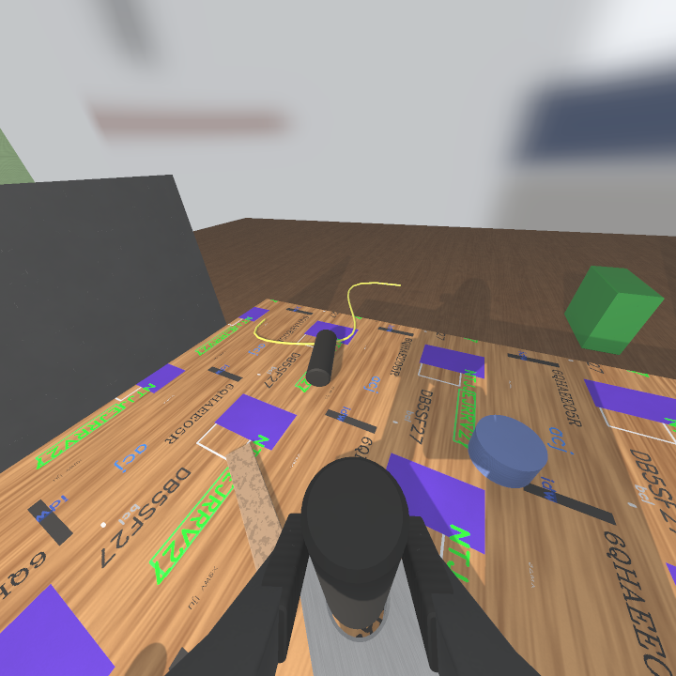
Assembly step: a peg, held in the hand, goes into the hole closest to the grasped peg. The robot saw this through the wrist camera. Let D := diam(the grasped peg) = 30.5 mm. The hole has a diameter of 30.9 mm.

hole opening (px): (357, 591)
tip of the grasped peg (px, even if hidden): (355, 581)
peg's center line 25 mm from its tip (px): (355, 566)
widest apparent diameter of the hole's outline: 84 px
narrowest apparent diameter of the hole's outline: 59 px

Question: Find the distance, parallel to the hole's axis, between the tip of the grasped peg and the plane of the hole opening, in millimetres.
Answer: Can't tell exactly from nearly end-on: about 12 to 32 mm. A side view would settle it.
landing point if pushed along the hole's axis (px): (355, 589)
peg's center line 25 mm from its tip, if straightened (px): (355, 566)

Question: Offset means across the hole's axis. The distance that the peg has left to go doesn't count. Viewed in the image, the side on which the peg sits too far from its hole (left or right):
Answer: Left

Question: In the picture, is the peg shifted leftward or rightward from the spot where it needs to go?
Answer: It's shifted leftward.

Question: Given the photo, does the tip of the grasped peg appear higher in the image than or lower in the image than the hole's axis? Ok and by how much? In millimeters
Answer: 0.6 mm higher
